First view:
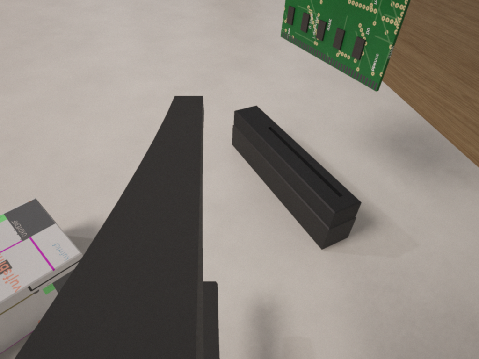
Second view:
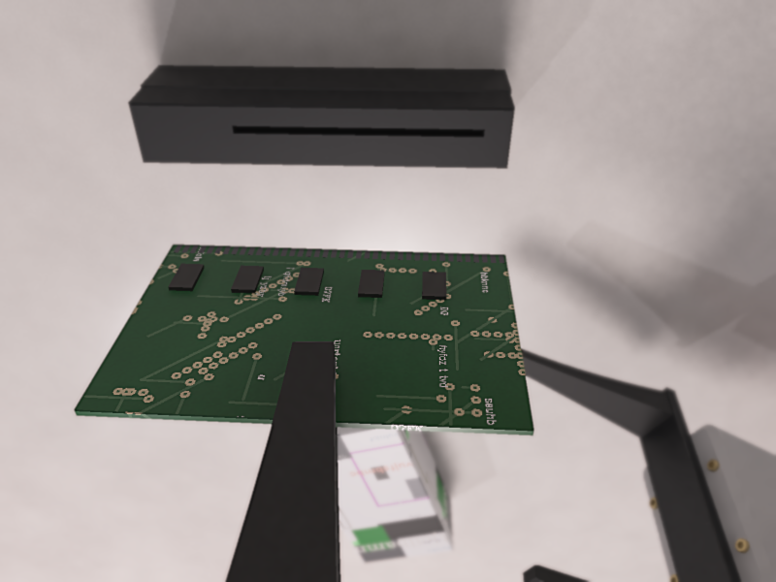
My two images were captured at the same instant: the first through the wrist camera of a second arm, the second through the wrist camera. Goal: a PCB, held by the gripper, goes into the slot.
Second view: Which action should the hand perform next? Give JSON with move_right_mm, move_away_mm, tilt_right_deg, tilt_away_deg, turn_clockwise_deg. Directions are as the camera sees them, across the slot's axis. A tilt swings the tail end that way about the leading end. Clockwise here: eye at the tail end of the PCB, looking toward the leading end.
{"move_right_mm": 0.2, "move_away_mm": -0.2, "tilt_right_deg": 2, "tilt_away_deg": 1, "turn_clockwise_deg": 0}
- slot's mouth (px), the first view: (301, 158)
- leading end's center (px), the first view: (322, 60)
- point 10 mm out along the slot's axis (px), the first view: (303, 146)
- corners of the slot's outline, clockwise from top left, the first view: (268, 128), (271, 127), (342, 194), (338, 196)
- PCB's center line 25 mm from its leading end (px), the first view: (333, 11)
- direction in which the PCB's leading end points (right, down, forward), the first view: [-0.06, 0.76, 0.65]
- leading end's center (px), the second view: (337, 251)
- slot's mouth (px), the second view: (357, 131)
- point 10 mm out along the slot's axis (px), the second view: (355, 144)
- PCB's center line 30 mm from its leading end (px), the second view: (320, 330)
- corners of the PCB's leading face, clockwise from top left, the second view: (180, 243), (498, 253), (497, 259), (181, 249)
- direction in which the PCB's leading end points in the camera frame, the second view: [0.06, -0.59, 0.80]
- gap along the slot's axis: 68.9 mm
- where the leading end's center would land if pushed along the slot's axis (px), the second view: (357, 132)
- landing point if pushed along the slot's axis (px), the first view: (300, 157)

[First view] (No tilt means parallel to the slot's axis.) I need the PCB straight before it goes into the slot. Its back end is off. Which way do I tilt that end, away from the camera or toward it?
Toward the camera.

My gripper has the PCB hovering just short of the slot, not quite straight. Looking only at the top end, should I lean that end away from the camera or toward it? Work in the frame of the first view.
Toward the camera.
